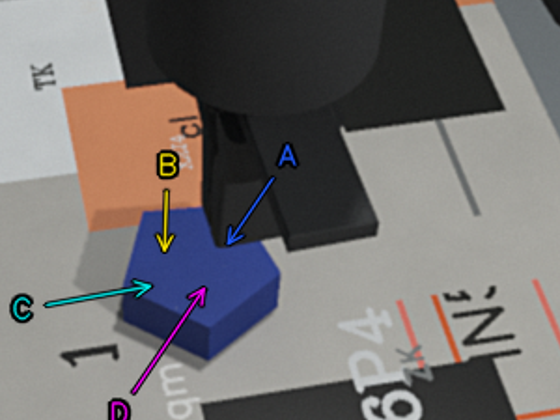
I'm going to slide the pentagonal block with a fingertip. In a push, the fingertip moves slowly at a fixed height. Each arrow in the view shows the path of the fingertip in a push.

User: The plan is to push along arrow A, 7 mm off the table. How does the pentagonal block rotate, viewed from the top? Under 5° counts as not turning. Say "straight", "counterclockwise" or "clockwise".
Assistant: straight
